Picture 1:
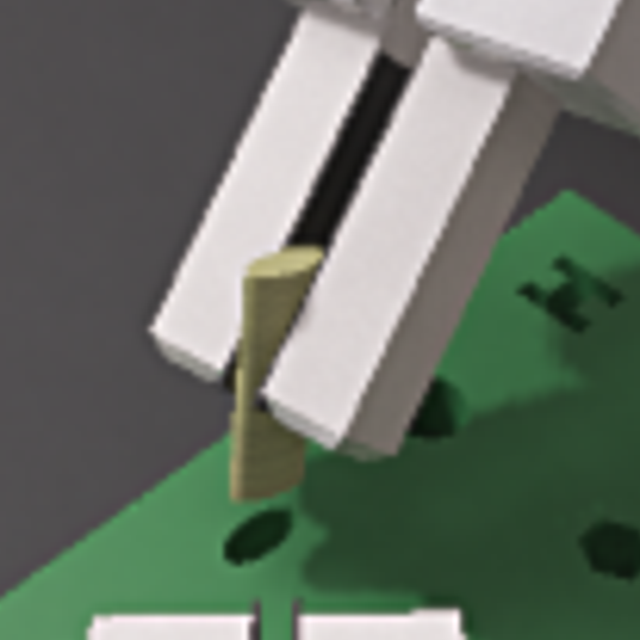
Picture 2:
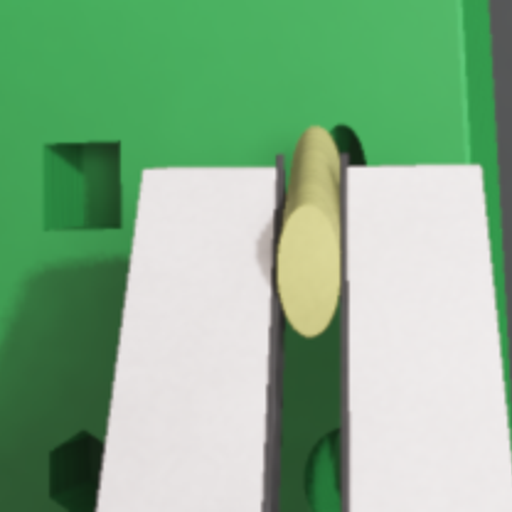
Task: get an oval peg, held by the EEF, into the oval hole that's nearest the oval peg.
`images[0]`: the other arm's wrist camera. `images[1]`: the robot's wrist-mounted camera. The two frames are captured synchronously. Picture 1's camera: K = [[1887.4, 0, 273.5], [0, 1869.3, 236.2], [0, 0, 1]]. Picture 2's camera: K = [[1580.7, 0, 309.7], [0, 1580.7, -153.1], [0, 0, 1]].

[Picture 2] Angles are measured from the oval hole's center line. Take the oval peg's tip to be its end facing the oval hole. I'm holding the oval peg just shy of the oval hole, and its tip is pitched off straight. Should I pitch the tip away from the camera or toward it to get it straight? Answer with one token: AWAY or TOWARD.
TOWARD

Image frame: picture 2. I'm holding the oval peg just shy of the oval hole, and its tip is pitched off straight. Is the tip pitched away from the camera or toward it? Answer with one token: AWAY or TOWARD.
AWAY

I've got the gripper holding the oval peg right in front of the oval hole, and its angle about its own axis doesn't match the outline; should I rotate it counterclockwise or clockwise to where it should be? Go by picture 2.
Rotate it 3° counterclockwise.

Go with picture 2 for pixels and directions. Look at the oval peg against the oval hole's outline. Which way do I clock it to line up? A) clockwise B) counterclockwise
B

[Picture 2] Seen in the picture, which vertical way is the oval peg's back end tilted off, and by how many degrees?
Down, 15°

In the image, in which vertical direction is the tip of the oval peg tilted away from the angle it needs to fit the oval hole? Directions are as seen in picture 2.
Up
